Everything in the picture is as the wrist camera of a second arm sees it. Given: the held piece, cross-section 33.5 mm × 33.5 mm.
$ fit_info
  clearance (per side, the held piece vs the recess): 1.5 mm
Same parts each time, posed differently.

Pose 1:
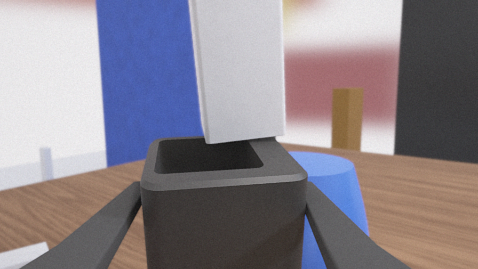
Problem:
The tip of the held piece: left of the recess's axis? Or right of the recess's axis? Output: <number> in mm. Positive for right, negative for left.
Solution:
14

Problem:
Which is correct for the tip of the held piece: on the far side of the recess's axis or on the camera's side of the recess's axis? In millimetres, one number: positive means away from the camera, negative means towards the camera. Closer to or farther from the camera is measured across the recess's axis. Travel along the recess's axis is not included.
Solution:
27

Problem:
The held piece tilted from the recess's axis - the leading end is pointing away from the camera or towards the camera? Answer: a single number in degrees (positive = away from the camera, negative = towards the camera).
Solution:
1

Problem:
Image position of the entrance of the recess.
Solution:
(206, 152)

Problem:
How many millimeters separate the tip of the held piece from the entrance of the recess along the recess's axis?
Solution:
1 mm

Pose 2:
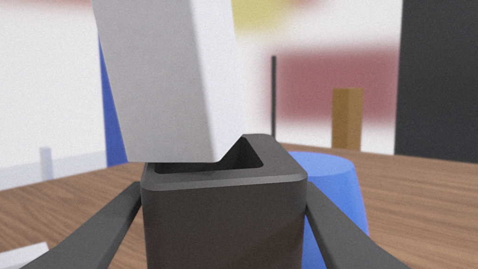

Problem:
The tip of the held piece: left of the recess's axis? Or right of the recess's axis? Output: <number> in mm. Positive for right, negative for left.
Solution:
-5

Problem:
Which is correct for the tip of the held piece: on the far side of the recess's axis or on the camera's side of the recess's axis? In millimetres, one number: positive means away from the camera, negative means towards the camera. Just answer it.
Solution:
-2

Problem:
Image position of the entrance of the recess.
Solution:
(206, 152)

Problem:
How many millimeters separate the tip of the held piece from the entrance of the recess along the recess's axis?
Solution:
4 mm

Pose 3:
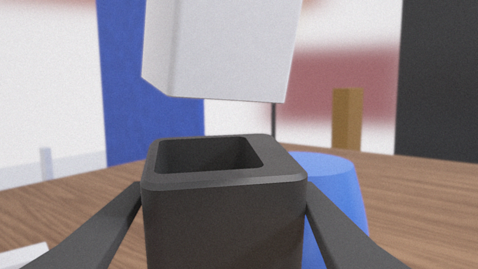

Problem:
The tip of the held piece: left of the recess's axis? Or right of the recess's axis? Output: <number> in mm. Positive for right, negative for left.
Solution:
1

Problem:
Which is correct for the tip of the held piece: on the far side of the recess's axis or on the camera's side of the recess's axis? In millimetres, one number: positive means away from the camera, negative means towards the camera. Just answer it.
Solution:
-20

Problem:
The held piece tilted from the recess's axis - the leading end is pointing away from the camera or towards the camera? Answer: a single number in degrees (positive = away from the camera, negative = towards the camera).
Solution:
-1

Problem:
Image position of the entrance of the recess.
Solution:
(206, 152)

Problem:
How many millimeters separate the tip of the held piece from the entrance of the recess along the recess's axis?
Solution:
27 mm

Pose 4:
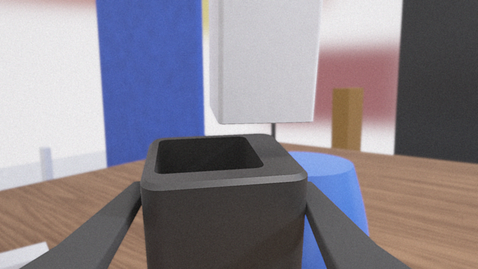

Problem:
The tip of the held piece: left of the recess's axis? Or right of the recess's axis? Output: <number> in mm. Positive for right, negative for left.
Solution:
19

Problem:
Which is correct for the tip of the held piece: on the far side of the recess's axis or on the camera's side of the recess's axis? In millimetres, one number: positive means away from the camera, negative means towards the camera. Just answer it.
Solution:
7

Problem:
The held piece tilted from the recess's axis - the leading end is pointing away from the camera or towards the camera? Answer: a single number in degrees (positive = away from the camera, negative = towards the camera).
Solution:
-1

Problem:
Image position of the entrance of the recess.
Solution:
(206, 152)

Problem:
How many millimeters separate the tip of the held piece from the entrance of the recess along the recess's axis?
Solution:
14 mm

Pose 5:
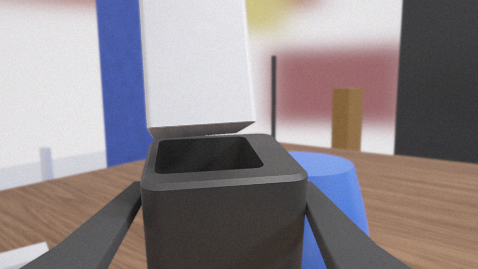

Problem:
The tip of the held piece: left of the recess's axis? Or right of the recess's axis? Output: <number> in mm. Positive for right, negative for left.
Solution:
-2

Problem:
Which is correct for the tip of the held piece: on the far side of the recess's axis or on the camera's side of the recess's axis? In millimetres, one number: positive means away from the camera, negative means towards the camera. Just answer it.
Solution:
-6

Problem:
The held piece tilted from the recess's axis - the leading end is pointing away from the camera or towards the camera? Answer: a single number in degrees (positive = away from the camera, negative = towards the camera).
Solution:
-22

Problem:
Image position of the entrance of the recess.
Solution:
(206, 152)

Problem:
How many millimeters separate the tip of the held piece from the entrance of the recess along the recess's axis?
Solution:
10 mm
